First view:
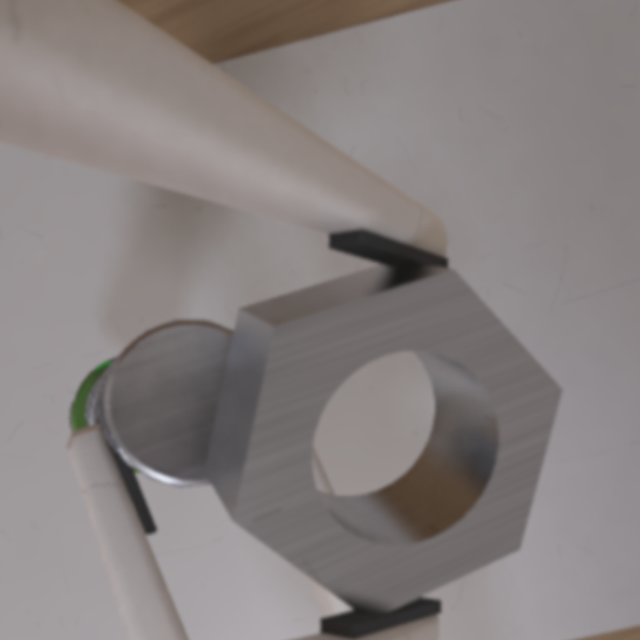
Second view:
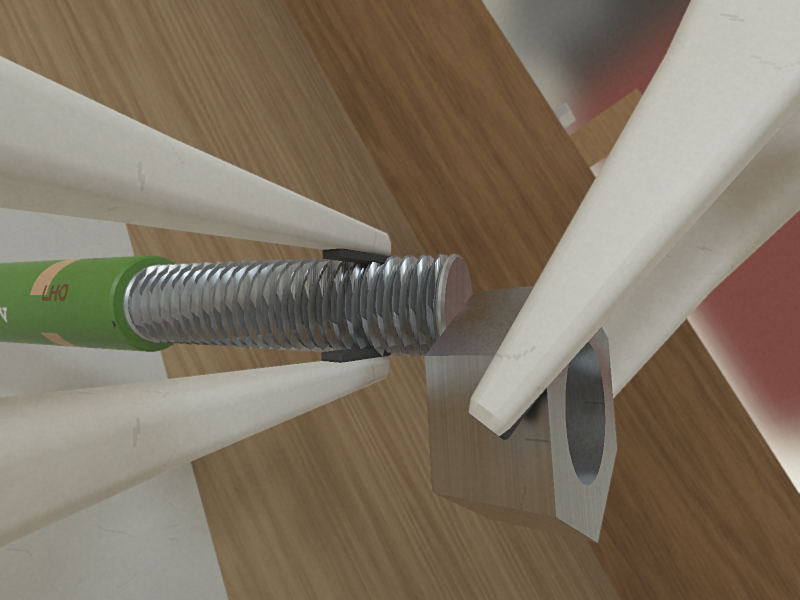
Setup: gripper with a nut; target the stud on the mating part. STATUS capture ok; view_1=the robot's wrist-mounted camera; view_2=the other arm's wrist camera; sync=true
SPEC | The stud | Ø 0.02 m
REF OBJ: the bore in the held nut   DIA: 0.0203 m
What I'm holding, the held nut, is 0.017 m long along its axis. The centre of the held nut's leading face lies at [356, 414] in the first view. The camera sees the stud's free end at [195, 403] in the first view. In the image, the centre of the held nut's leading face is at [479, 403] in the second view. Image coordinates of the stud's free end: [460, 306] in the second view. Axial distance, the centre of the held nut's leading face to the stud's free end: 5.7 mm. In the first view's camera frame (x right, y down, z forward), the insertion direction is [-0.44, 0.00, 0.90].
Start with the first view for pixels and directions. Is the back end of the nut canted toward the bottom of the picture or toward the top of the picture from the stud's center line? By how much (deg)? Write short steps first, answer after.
Leading end at [356, 414]
10 mm back along its center line: [386, 434]
If it were straight, that would be at [386, 412]
The difference has a component of 21.1 px toward the bottom of the picture
At about 9.25 px/mm, that's 21.1 / 9.25 = 2.3 mm
Its back end leans asin(2.3 / 10) = 13° that way, so its leading end points toward the top of the picture
Answer: Down, 13°

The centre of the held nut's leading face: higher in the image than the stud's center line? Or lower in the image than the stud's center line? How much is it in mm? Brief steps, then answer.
Leading end at [356, 414], stud at [195, 403]
Gap along the axis ≈ 5.7 mm
Pushed straight on, it lands at [342, 414]
Its miss has a component of 10.4 px toward the bottom of the picture
Scale that way ≈ 8.3 px/mm
Offset = 10.4 / 8.3 = 1.3 mm
Answer: Lower, 1.3 mm

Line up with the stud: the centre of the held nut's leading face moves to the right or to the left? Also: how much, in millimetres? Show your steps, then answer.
Leading end at [356, 414], stud at [195, 403]
Gap along the axis ≈ 5.7 mm
Pushed straight on, it lands at [342, 414]
Its miss has a component of 146.6 px to the right
Scale that way ≈ 8.32 px/mm
Offset = 146.6 / 8.32 = 17.6 mm
Answer: Left, 17.6 mm
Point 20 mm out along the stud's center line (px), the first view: [225, 397]
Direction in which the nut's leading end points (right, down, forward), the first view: [-0.44, -0.23, 0.87]
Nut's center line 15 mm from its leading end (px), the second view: [573, 409]
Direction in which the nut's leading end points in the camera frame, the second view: [-0.80, 0.08, 0.59]
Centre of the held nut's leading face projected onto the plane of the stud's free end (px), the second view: [446, 400]

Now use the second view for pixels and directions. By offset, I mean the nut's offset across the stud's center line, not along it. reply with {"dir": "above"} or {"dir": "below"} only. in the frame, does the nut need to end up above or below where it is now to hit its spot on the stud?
{"dir": "above"}

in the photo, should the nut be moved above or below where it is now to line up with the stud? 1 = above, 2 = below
1
